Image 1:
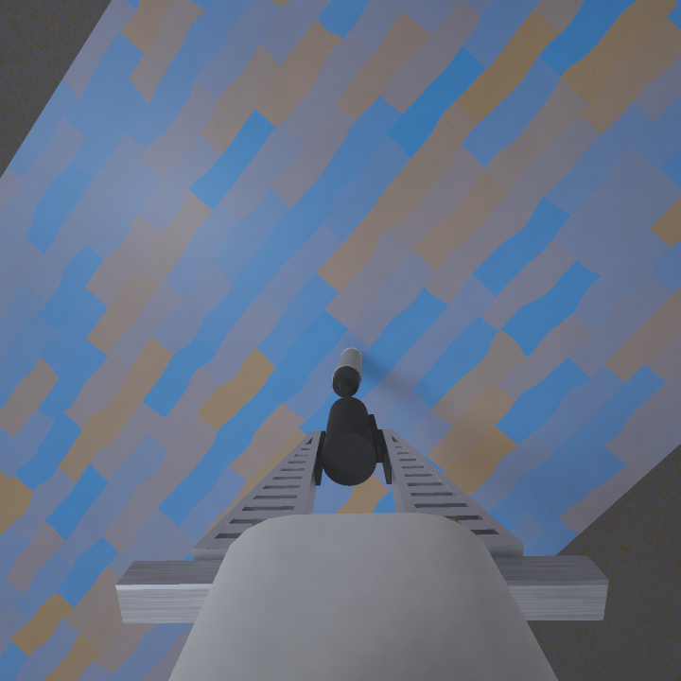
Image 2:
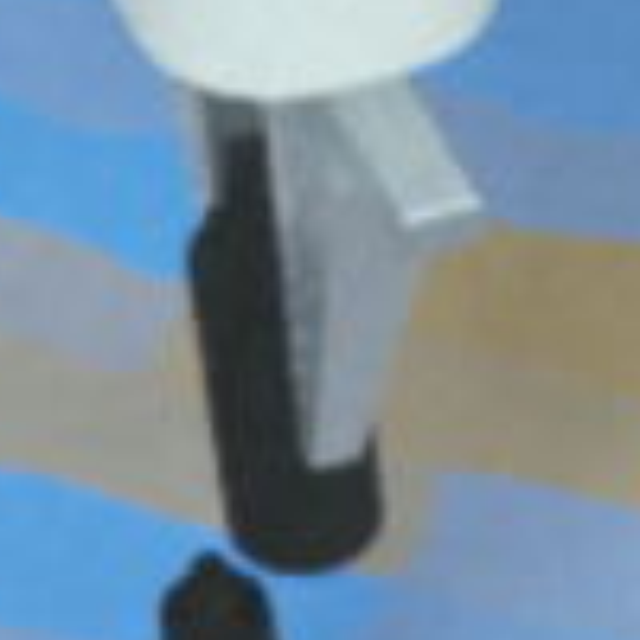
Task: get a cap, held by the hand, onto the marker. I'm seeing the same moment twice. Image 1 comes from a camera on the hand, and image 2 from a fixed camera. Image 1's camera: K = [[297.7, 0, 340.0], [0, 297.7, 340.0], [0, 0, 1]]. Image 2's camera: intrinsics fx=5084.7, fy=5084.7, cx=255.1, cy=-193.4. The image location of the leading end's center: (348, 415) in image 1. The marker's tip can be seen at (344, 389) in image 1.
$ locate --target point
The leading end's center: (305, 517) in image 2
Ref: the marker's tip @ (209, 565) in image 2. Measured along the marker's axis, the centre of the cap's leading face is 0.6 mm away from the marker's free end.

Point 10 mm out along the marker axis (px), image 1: (343, 395)
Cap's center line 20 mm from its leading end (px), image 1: (348, 431)
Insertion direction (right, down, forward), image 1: [0.07, -0.10, 0.99]
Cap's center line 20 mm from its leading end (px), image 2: (288, 398)
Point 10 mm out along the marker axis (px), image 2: (201, 509)
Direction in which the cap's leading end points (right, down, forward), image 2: [0.10, 0.76, 0.64]
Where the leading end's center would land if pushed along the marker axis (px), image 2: (305, 521)
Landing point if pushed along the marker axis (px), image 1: (348, 414)
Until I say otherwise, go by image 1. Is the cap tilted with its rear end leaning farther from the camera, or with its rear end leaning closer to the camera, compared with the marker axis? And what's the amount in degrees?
1° closer
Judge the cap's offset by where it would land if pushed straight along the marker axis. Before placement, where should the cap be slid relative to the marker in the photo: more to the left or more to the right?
It should be slid more to the left.
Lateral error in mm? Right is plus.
4 mm
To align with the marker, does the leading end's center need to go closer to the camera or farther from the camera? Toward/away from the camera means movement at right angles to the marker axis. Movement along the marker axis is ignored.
Closer
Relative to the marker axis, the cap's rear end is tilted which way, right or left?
Right
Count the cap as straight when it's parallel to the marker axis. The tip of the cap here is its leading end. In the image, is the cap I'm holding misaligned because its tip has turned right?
No
